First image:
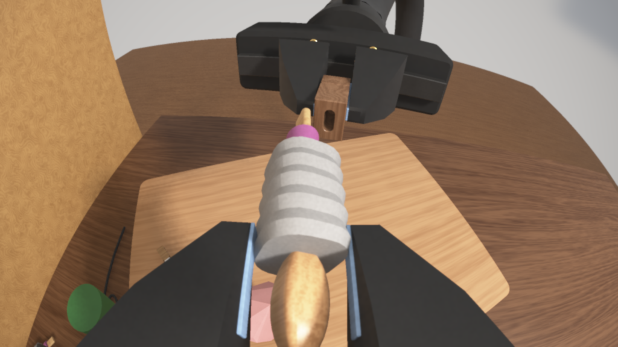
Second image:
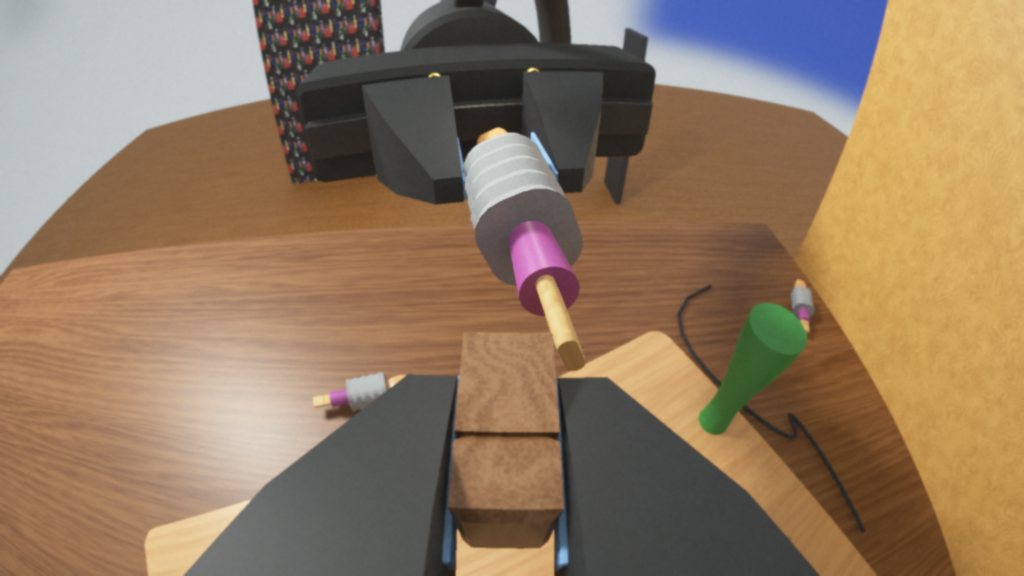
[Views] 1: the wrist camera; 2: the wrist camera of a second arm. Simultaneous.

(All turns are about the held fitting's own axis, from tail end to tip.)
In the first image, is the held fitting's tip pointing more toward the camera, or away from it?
away
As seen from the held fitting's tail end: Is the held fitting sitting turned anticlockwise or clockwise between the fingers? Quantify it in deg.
22 degrees clockwise
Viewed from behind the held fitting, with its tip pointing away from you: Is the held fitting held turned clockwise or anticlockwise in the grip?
clockwise
